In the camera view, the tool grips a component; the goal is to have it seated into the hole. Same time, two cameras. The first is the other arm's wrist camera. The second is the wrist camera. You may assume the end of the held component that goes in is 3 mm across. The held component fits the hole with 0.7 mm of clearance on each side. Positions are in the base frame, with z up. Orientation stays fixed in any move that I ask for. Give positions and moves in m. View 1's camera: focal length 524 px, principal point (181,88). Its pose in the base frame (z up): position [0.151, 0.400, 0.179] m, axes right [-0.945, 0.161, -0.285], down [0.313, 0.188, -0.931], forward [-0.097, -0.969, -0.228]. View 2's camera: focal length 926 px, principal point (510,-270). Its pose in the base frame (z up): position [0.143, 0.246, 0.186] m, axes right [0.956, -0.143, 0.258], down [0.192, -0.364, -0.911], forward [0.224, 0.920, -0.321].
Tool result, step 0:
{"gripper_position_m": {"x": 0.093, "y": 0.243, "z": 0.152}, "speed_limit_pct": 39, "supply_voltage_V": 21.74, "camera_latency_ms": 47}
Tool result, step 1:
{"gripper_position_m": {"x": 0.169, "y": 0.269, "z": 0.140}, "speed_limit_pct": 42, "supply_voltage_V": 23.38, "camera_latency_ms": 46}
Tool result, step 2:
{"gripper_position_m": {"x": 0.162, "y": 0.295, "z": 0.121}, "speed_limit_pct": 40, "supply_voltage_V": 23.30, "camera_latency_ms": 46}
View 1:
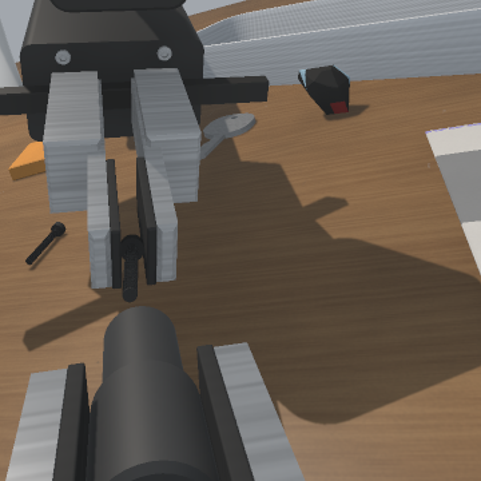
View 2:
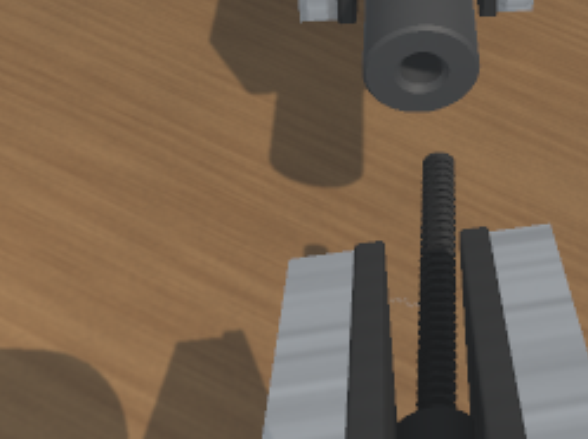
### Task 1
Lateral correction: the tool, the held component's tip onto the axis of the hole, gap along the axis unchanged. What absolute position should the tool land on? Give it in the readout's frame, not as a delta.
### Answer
{"x": 0.161, "y": 0.295, "z": 0.119}
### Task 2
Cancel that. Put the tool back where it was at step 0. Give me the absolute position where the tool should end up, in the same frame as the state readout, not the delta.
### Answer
{"x": 0.093, "y": 0.243, "z": 0.152}
